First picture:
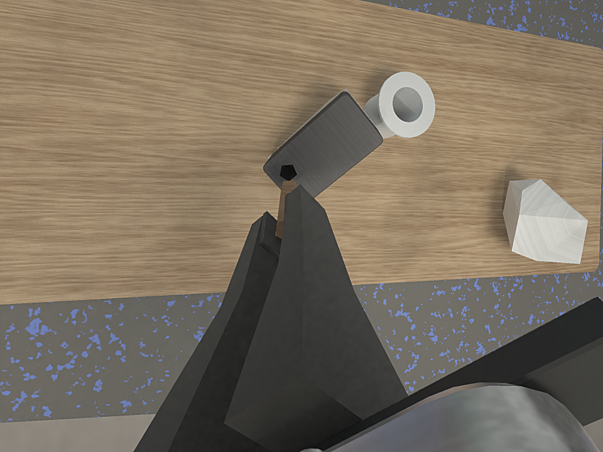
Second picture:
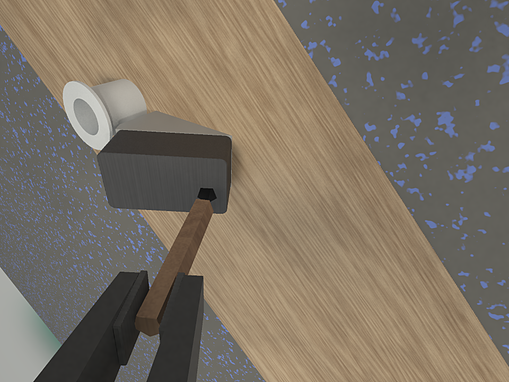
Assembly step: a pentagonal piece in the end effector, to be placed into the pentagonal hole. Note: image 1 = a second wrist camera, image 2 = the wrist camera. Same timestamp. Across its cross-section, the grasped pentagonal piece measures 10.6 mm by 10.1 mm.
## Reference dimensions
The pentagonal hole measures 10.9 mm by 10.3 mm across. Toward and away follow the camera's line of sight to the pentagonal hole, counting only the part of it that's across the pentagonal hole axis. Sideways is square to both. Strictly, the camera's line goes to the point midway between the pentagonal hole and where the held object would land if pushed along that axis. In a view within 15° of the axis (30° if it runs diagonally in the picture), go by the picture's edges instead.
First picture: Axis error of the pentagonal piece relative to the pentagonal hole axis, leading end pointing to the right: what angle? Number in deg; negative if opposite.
-5

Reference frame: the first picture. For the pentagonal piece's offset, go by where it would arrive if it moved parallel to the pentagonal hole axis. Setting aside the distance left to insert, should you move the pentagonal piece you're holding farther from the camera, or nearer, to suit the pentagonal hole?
Nearer

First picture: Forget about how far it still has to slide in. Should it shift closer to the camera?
Yes

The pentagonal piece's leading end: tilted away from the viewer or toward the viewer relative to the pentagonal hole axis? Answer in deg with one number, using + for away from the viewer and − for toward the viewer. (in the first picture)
+5
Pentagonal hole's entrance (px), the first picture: (288, 172)
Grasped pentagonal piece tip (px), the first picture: (289, 188)
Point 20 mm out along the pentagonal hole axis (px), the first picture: (283, 181)
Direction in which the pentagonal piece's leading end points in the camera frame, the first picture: [-0.02, -0.35, 0.94]
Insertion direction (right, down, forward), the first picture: [0.09, -0.39, 0.92]
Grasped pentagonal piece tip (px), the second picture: (203, 207)
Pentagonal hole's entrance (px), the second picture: (207, 195)
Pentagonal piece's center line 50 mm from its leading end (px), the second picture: (166, 286)
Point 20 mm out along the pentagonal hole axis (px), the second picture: (201, 218)
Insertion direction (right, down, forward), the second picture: [0.02, -0.57, 0.82]
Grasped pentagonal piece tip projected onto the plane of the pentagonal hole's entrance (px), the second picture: (208, 186)
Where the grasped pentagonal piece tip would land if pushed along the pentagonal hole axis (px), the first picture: (293, 179)
